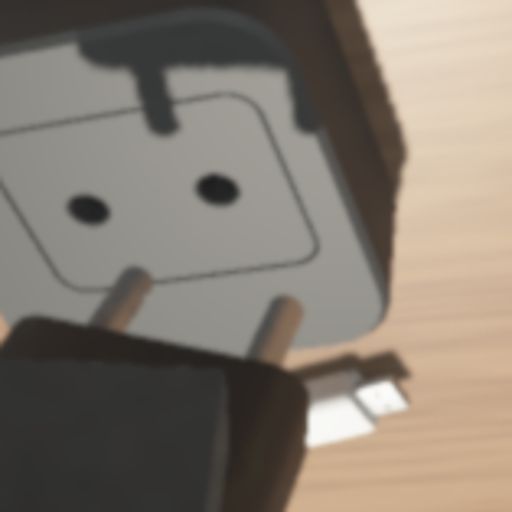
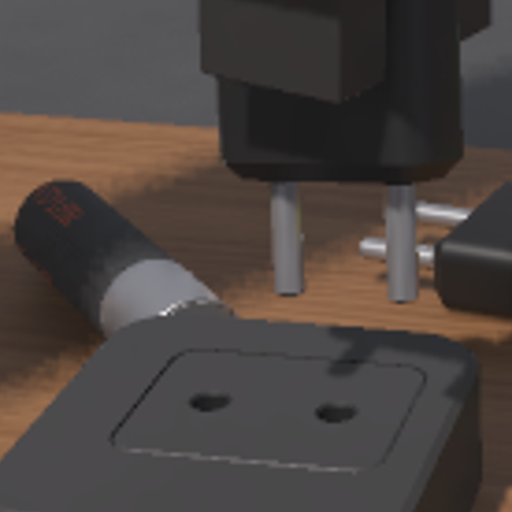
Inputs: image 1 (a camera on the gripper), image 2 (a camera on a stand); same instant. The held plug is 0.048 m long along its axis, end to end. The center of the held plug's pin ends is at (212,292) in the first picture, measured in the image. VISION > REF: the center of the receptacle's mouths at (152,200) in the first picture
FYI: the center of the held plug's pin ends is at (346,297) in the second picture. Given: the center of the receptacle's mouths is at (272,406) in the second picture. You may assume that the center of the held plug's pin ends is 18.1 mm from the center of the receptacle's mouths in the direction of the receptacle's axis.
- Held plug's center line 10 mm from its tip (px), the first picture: (184,342)
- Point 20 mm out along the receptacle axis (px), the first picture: (119,316)
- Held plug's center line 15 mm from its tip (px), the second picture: (341,189)
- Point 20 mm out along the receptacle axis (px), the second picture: (263,279)
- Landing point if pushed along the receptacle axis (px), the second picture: (352,413)
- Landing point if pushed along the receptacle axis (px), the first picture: (234,187)
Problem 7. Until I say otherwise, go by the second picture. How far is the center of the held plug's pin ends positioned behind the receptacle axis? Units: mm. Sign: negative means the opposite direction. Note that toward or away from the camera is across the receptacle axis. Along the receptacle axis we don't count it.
-4
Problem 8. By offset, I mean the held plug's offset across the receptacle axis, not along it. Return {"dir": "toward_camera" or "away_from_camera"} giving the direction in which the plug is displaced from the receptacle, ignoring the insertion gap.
{"dir": "toward_camera"}
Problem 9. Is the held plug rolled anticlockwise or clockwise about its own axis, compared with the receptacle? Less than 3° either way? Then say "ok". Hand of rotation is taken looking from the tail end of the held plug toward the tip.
Clockwise
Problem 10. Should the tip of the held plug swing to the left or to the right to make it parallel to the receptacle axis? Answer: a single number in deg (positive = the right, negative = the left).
1
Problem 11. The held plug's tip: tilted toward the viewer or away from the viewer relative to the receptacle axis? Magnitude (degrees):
16° toward
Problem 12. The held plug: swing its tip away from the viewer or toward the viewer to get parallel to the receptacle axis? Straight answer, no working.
Away
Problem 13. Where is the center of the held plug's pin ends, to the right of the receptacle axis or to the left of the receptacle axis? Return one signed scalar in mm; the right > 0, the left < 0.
11
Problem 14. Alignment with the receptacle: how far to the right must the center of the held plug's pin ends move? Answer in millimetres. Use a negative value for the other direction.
-11
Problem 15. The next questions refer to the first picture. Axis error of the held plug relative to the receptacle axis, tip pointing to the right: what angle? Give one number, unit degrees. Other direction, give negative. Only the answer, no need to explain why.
11
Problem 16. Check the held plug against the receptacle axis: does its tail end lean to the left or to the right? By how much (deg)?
11° left
